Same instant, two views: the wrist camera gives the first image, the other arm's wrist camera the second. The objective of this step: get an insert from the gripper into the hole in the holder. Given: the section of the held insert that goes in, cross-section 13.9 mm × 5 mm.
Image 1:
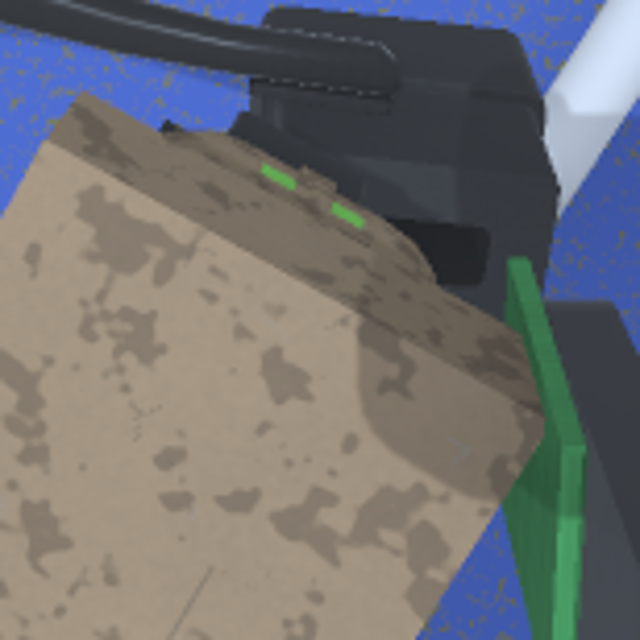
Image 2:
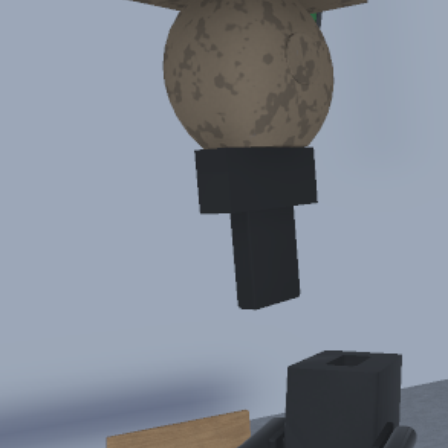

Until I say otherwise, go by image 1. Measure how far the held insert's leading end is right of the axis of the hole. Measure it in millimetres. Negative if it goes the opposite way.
-10.2
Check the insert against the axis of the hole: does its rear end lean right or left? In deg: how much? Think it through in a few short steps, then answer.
Tip at (293, 163)
50 mm back along its center line: (224, 353)
If it were straight, that would be at (317, 414)
The difference has a component of 82.9 px left
At about 13.24 px/mm, that's 82.9 / 13.24 = 6.3 mm
Its rear end leans asin(6.3 / 50) = 7° that way, so its tip points right
So: Left, 7 deg
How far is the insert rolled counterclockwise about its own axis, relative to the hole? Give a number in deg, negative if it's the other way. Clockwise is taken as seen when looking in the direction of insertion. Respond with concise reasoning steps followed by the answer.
Across its tip, its midline runs from (233, 129) to (353, 196)
Matched to the hole, that would run from (225, 152) to (361, 174)
So it's rolled about 21° clockwise
So: -21
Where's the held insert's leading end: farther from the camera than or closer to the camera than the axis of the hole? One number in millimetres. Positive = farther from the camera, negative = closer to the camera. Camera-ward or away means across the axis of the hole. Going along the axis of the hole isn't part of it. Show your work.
Image 1: tip at (293, 163), hole at (411, 250)
Image 2: tip at (270, 302), hole at (349, 360)
Let g be the gap along the axis, d the offset away from image 1's camera, and s the offset to the right in image 1
s ≈ -10.2 mm
In image 1 it looks -10.2 mm out along the axis: 0.42 g + 0.91 d + 0.04 s = -10.2
In image 2 it looks 11.5 mm out along the axis: 0.99 g + 0.15 s = 11.5
Solving: g = 13.2 mm, d = -16.8 mm
So: -16.8
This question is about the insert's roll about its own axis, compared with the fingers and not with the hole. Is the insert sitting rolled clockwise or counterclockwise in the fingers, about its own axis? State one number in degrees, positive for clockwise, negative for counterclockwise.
28
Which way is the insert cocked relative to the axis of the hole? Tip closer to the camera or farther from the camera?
Farther
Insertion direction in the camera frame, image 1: [0.00, -0.30, 0.95]
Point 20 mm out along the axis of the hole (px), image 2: (353, 271)
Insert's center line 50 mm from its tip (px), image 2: (250, 58)
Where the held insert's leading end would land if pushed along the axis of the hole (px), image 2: (267, 366)
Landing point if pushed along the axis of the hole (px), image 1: (288, 113)
